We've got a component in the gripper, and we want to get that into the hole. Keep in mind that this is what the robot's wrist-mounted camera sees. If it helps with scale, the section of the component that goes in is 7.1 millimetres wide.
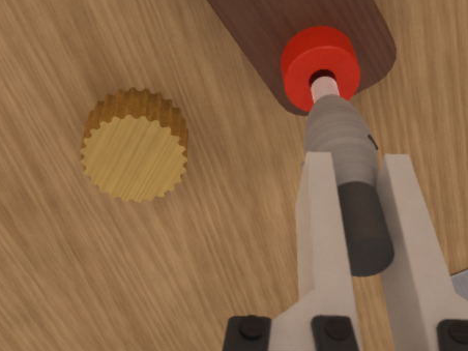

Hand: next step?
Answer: It's lined up and straight, so slide it straight in.
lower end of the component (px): (323, 87)
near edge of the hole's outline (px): (319, 69)
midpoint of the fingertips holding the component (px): (349, 182)
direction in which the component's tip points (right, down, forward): [0.03, -0.68, 0.73]
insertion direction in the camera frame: [0.03, -0.68, 0.73]
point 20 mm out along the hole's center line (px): (331, 120)
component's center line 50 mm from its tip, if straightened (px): (351, 200)
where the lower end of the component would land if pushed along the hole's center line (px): (322, 81)
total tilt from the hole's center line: 0.2°
